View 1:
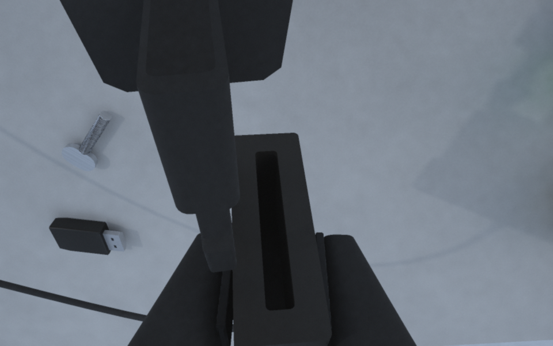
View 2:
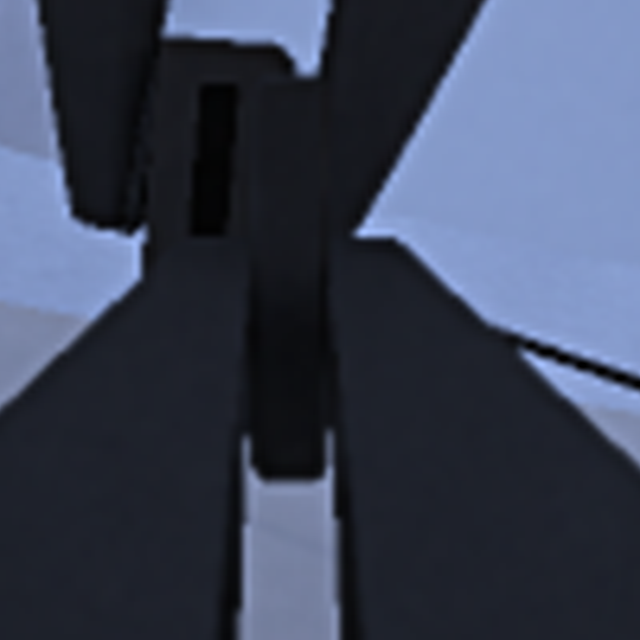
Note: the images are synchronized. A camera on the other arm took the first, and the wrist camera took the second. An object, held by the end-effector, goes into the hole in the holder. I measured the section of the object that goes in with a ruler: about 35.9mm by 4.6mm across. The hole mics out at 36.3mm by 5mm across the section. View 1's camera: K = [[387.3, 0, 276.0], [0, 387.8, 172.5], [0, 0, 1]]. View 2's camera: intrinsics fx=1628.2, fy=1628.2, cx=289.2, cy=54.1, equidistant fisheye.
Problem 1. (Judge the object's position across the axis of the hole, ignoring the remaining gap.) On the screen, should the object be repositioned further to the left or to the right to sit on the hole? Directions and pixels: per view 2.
It should be repositioned further to the left.

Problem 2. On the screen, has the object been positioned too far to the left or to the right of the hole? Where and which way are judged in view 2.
It has been positioned too far to the right.

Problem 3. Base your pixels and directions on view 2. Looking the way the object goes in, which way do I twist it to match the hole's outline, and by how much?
Clockwise, 5°

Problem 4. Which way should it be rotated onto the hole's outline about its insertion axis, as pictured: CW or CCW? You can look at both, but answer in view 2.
CW

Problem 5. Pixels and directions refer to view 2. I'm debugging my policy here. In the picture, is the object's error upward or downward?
Downward

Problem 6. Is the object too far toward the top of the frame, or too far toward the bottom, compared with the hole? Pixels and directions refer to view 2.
Too far toward the bottom
